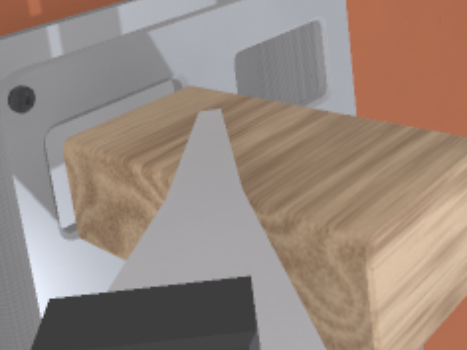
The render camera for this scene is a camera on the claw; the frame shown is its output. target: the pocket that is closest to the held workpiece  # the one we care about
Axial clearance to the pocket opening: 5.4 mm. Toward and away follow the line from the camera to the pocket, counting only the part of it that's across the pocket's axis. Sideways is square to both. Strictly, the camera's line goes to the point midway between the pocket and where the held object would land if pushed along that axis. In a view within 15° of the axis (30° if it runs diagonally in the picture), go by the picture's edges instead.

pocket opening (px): (129, 152)
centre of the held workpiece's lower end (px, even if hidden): (139, 157)
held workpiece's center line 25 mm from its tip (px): (207, 178)
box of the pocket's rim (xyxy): [46, 76, 197, 239]
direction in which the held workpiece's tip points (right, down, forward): [-0.70, -0.05, 0.71]
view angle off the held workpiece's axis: 42°
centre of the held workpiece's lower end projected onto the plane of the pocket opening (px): (127, 153)
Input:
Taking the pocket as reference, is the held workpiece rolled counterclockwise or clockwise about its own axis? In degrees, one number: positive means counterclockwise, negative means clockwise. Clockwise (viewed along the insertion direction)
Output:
0
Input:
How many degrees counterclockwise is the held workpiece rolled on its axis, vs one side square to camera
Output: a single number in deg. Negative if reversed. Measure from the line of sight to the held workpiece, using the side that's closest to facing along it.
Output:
35
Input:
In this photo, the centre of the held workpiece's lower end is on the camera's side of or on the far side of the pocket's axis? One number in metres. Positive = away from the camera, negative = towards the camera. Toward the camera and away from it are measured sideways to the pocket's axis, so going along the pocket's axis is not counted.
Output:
-0.0006
